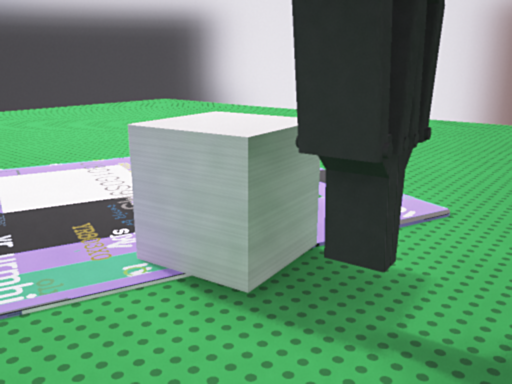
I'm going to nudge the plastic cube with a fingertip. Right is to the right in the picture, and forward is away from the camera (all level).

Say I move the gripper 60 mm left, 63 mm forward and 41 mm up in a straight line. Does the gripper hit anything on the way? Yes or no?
Yes
